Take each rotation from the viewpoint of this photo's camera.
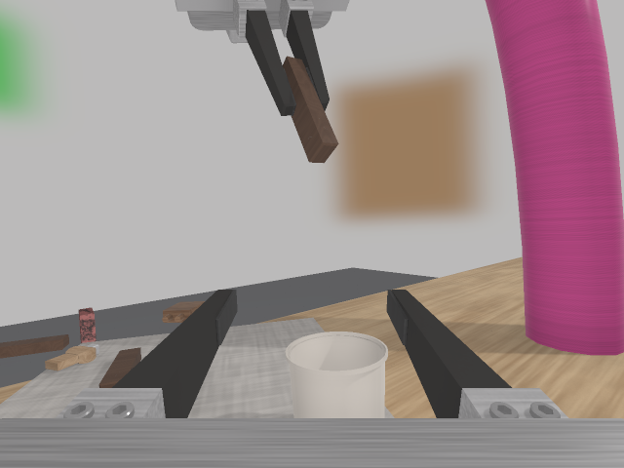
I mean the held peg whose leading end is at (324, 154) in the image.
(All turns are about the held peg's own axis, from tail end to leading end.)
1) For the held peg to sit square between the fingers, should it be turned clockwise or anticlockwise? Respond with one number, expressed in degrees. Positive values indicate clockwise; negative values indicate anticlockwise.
-16
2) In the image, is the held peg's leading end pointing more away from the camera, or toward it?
toward
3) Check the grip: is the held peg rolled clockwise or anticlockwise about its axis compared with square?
clockwise
